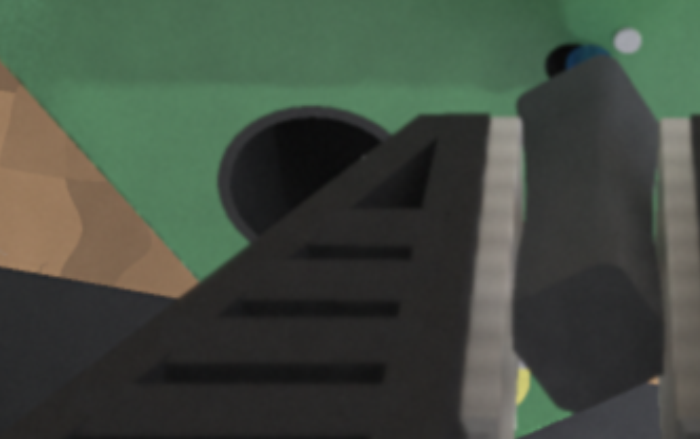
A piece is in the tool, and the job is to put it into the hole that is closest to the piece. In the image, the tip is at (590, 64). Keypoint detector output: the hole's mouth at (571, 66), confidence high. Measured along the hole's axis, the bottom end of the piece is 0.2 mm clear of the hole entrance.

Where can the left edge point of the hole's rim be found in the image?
(544, 65)
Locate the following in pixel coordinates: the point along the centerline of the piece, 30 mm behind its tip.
(589, 325)
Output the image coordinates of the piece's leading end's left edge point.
(566, 64)
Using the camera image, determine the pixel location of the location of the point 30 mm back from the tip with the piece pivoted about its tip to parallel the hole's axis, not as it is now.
(588, 345)
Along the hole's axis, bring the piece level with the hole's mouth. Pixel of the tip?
(590, 63)
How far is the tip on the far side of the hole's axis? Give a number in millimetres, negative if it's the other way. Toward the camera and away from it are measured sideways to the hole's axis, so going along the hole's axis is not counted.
0
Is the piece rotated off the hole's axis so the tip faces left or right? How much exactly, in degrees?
0.0°
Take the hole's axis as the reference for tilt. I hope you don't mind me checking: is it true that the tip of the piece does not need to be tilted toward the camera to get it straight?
No
